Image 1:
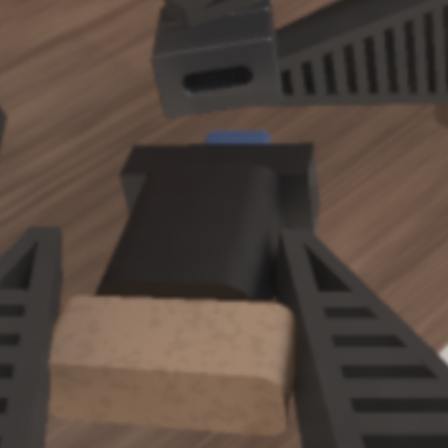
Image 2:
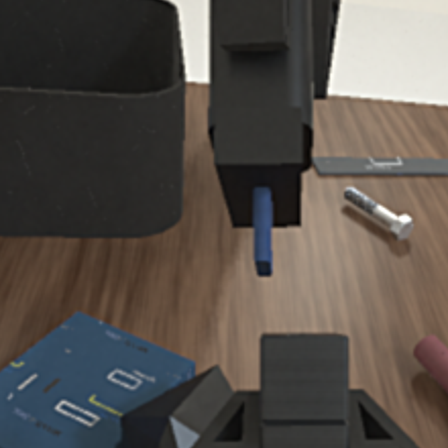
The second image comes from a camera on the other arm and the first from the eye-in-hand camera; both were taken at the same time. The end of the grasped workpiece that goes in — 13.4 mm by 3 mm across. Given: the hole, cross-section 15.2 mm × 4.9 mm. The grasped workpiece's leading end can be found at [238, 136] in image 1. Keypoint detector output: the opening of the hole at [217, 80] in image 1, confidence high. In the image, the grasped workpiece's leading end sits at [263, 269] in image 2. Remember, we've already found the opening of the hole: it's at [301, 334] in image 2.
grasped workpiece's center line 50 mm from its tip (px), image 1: [184, 310]
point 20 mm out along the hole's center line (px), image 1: [215, 129]
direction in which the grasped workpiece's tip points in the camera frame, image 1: [0.22, -0.56, 0.80]
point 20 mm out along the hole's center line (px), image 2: [300, 230]
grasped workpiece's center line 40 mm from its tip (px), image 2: [262, 71]
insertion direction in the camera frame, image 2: [0.00, 1.00, 0.02]
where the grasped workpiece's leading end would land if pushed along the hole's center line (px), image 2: [263, 334]
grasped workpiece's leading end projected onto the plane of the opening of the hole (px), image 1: [238, 106]
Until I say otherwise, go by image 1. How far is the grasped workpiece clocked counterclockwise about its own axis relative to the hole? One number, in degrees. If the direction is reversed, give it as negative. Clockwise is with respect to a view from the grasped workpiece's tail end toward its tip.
-2
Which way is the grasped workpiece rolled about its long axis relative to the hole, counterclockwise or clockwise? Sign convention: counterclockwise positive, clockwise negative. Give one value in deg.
-2
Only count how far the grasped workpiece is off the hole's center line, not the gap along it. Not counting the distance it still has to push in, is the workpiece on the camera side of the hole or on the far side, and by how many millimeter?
On the far side, 6 mm.
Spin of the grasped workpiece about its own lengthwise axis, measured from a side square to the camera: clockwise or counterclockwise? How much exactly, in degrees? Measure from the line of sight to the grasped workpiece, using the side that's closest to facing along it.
counterclockwise, 22°
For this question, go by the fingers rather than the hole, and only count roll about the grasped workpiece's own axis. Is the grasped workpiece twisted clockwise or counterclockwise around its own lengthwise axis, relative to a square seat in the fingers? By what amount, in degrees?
counterclockwise, 12°
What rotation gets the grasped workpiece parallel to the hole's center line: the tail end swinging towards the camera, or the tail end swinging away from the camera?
towards
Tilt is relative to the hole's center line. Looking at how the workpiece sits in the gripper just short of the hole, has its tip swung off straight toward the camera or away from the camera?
Its tip has swung 2° toward the camera.
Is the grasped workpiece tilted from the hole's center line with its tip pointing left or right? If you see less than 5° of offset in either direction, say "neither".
right
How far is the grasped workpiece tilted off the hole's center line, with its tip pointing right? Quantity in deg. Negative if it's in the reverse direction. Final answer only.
10
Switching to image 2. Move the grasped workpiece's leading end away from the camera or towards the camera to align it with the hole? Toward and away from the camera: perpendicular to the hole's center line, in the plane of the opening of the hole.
away
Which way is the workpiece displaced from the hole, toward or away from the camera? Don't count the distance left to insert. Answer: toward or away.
toward
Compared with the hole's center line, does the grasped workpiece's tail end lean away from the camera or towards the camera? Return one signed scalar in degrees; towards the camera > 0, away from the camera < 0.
-10
